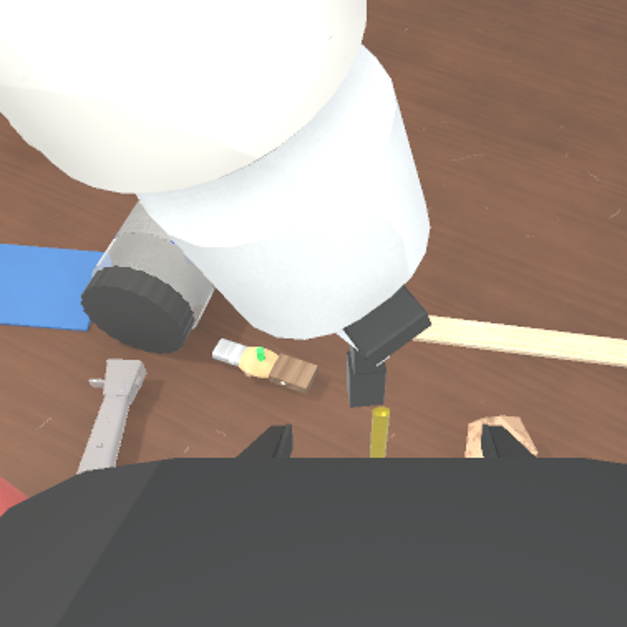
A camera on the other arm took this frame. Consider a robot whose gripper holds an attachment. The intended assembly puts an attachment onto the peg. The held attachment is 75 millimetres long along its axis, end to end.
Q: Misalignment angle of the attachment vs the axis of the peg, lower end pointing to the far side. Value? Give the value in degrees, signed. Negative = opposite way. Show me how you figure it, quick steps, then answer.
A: Lower end at (365, 394)
10 mm back along its center line: (365, 378)
If it were straight, that would be at (366, 379)
The difference has a component of 1.3 px to the far side
At about 2.46 px/mm, that's 1.3 / 2.46 = 0.5 mm
Its back end leans asin(0.5 / 10) = 3° that way, so its lower end points to the near side
Final answer: -3
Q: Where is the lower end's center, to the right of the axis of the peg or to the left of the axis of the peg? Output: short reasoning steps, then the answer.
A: Lower end at (365, 394), peg at (381, 409)
Gap along the axis ≈ 6.5 mm
Pushed straight on, it lands at (364, 403)
Its miss has a component of 16.8 px left
Scale that way ≈ 2.75 px/mm
Offset = 16.8 / 2.75 = 6.1 mm
Final answer: left
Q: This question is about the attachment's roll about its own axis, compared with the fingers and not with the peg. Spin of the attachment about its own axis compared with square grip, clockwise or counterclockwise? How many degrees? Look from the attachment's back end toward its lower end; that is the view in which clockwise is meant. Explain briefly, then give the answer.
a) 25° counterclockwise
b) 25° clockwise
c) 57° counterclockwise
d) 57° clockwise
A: Across its lower end, its midline runs from (348, 396) to (382, 393)
Square in the fingers, that would run from (350, 402) to (379, 387)
So it's rolled about 25° clockwise
Final answer: b
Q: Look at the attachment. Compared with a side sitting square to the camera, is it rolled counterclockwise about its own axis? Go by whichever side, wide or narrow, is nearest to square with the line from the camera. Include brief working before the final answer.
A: Across its lower end, its midline runs from (348, 396) to (382, 393)
Square to the camera, that would run from (348, 394) to (382, 395)
So it's rolled about 9° counterclockwise
Final answer: yes
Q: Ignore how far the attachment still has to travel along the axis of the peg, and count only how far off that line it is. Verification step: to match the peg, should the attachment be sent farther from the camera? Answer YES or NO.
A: NO
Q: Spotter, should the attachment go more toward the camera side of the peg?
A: Yes
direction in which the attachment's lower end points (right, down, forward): [-0.05, 0.60, 0.80]
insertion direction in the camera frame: [-0.06, 0.56, 0.83]
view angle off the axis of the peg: 30°
